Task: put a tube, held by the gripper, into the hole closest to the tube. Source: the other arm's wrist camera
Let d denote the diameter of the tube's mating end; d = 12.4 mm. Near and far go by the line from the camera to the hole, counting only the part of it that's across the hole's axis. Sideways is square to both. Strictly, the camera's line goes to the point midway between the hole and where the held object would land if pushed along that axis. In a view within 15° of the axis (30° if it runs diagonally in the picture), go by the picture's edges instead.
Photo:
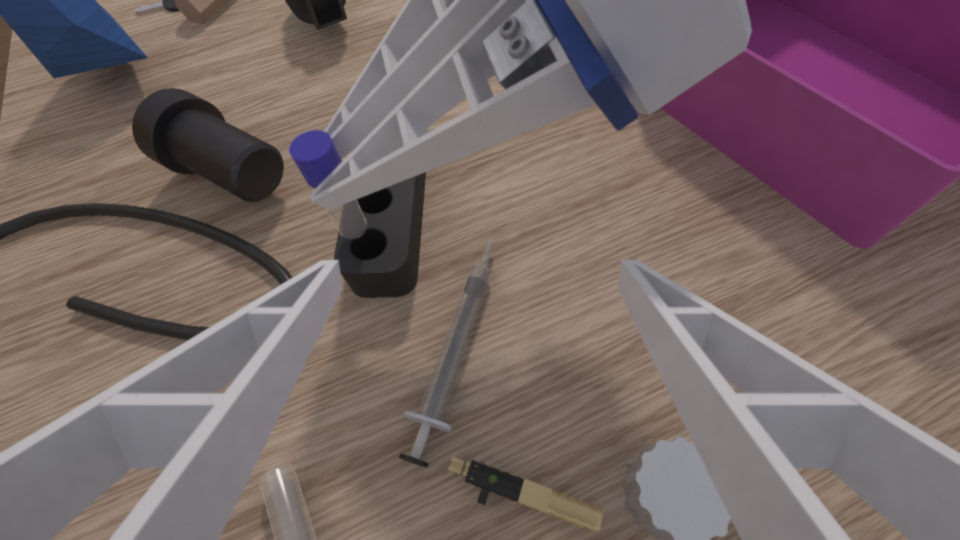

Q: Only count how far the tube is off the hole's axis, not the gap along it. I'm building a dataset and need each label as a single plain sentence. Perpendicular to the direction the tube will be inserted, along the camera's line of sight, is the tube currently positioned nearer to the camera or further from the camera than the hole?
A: It is positioned further from the camera.
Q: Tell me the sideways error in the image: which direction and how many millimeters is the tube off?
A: Left, 2.5 mm
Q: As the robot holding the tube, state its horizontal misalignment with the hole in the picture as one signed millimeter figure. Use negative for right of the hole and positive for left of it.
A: +2.5 mm
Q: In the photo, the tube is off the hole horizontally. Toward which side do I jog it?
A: The right side
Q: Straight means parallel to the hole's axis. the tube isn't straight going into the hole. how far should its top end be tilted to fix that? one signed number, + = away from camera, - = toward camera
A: -2°
